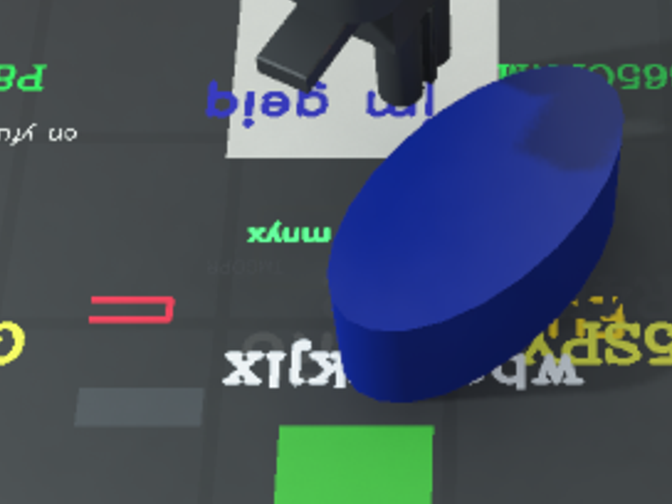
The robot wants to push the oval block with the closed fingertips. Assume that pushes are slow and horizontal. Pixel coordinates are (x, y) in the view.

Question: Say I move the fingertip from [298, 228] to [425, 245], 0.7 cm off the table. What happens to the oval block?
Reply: It slides along with almost no turn.
